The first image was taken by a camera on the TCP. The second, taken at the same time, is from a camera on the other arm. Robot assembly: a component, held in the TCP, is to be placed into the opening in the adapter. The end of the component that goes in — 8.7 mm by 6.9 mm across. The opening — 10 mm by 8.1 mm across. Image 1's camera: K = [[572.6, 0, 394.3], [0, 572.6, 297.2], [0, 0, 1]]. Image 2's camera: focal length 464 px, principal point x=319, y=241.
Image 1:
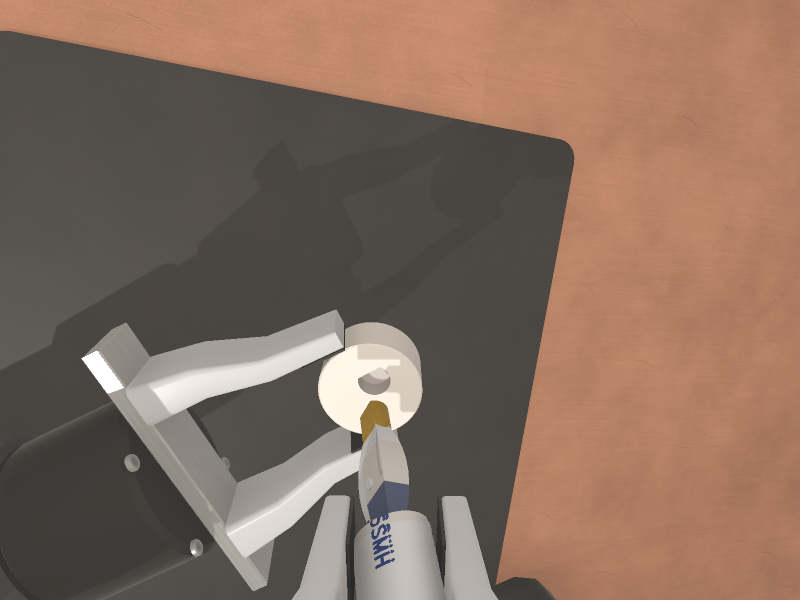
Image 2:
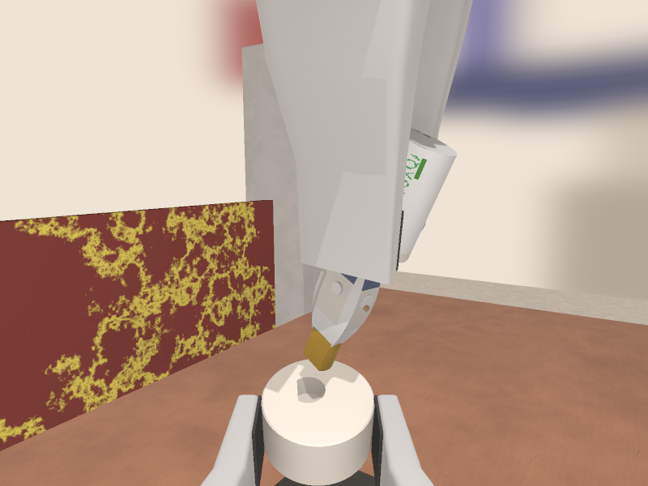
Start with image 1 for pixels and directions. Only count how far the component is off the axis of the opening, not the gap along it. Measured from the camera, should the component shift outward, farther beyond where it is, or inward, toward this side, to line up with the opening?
Inward
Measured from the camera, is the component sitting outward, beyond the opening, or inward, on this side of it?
Outward
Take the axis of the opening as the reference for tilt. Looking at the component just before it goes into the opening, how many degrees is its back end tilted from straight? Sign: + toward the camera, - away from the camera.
-15°
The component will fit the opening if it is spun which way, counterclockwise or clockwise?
clockwise
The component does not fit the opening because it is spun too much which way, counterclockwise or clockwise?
counterclockwise
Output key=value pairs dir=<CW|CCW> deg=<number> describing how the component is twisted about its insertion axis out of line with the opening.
dir=CCW deg=35
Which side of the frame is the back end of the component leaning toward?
Right
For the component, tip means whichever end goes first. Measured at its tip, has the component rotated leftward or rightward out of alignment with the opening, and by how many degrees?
Leftward, 10°
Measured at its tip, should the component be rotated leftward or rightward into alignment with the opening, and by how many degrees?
Rightward, 10°
